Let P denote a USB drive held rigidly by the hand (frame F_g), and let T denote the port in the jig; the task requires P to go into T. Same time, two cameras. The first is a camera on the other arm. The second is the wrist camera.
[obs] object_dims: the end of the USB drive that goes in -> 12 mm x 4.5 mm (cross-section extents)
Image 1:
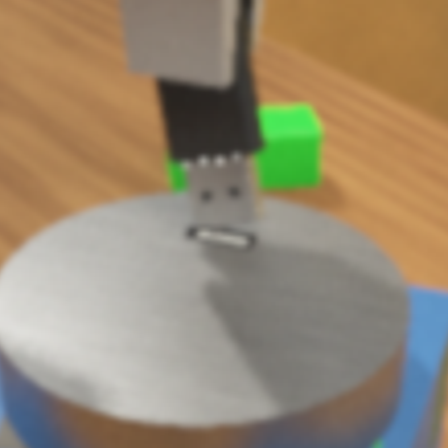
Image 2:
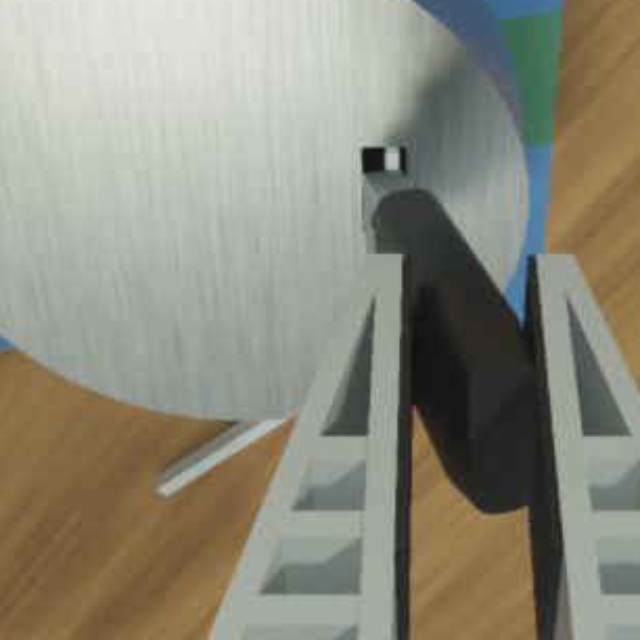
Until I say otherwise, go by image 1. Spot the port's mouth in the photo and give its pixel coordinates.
x=221, y=236

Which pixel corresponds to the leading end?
x=230, y=222

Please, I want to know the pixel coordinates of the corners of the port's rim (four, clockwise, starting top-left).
x=193, y=223, x=259, y=235, x=250, y=248, x=183, y=236

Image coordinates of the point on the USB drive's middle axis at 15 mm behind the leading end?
x=215, y=140

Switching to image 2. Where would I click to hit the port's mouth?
x=384, y=191

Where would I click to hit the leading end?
x=383, y=220

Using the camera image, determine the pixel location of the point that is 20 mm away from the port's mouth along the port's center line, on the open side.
x=378, y=316

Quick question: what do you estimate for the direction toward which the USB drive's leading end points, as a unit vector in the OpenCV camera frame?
[-0.25, -0.29, 0.92]

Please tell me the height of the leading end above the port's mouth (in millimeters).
3

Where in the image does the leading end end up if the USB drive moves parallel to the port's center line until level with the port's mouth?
x=384, y=202

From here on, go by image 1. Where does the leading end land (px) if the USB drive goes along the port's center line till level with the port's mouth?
x=229, y=237

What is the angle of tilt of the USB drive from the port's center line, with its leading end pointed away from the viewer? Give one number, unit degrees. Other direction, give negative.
-19

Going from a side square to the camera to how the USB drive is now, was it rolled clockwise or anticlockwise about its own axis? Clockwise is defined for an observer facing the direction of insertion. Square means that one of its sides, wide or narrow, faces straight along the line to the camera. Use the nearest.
Clockwise

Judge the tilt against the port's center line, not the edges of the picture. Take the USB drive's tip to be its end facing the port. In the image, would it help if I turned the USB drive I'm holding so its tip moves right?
No

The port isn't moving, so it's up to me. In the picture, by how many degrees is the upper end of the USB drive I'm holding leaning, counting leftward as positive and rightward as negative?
10°
